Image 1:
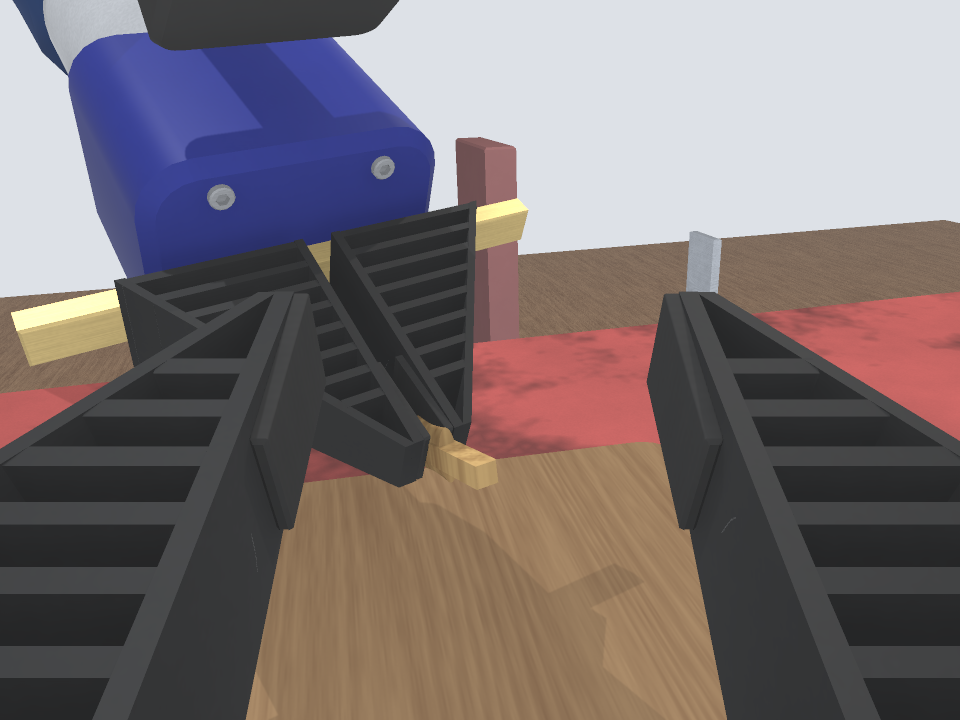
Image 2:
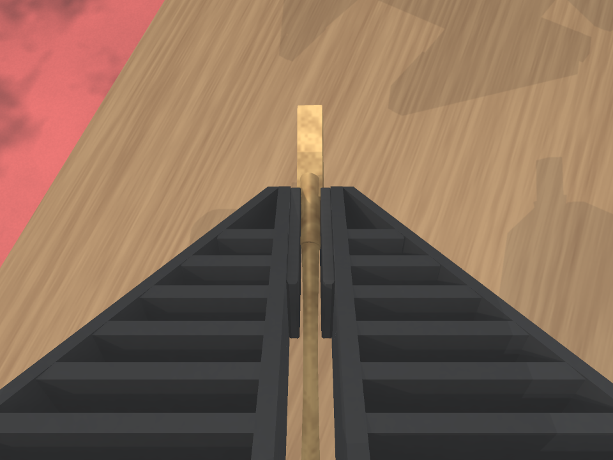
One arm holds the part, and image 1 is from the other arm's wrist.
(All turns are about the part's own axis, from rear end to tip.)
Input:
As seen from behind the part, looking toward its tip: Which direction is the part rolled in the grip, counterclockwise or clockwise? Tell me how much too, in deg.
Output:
4° counterclockwise

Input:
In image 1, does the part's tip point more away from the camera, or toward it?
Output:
Toward

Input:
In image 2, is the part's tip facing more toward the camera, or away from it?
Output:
Away
